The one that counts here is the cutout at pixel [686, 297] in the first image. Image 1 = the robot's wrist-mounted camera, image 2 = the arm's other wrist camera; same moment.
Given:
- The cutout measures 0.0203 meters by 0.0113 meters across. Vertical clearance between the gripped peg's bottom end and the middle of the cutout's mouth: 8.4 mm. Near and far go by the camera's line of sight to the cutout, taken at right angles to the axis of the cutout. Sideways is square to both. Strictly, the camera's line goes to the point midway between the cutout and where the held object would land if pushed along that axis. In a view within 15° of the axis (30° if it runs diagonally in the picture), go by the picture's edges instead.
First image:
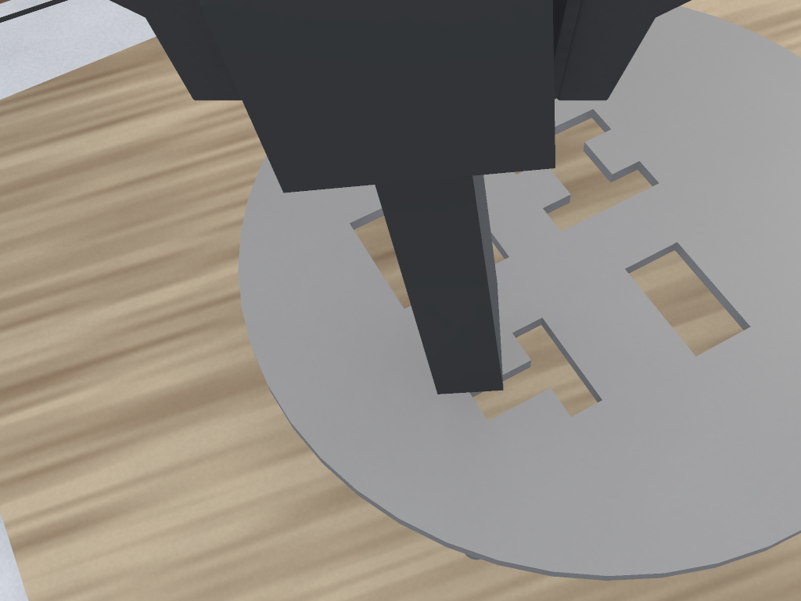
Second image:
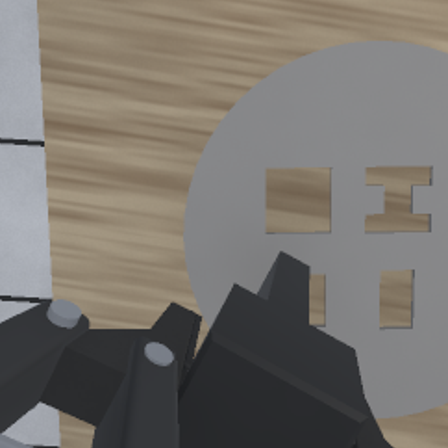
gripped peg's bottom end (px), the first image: [468, 337]
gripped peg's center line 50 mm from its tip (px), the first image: [429, 146]
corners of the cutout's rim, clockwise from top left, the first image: [624, 268], [677, 242], [750, 326], [695, 356]
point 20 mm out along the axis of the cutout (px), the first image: [711, 230]
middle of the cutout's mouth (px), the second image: [396, 299]
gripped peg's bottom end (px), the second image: [280, 284]
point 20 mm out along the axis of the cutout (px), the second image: [414, 321]
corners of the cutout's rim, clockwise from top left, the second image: [380, 270], [414, 269], [413, 329], [379, 329]
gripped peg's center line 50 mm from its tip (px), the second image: [267, 348]
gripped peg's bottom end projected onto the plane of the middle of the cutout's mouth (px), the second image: [279, 277]
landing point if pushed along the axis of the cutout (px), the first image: [468, 361]
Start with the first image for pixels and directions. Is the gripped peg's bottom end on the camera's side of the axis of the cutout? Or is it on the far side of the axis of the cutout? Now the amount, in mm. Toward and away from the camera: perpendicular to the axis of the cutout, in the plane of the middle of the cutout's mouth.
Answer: camera's side, 20.8 mm
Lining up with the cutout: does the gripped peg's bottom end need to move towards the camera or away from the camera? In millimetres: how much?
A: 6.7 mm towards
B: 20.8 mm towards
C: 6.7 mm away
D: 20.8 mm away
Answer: D
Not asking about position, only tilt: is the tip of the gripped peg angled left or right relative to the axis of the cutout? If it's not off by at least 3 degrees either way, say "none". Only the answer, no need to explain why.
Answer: right
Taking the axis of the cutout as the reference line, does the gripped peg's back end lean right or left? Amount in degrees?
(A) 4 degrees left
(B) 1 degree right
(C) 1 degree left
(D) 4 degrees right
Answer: A
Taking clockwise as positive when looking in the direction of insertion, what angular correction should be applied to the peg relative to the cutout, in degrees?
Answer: -28°
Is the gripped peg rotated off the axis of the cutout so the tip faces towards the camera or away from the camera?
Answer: away
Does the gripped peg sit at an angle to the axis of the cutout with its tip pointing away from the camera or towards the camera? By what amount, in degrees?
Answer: away, 4 degrees
